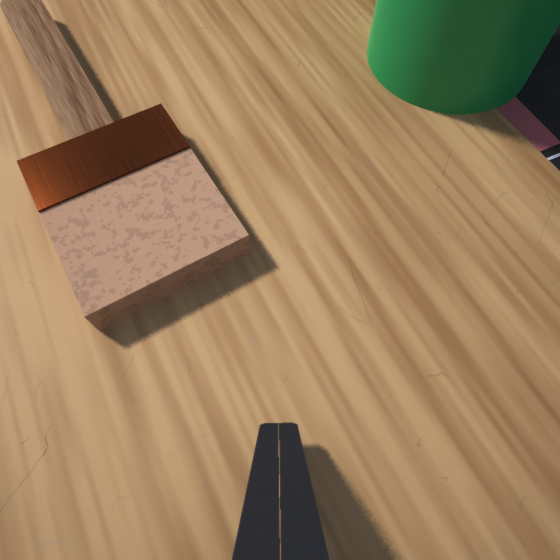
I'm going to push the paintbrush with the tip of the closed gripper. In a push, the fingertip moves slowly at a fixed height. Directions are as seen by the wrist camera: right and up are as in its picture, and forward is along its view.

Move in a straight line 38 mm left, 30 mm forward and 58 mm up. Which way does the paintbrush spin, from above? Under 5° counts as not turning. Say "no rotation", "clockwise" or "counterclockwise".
no rotation
